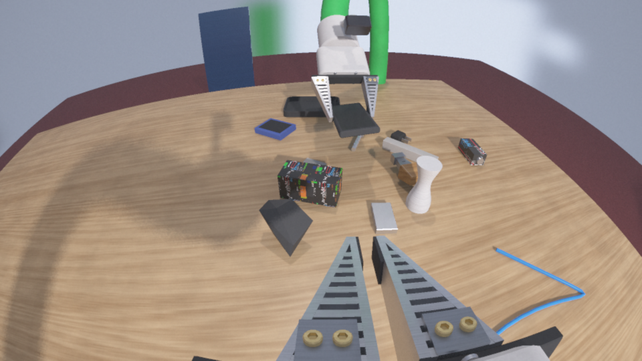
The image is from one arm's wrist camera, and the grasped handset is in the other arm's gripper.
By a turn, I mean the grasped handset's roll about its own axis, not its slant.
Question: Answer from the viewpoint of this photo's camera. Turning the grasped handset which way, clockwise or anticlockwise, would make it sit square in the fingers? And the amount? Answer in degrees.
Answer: 7 deg clockwise
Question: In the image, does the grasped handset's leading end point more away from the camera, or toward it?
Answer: toward
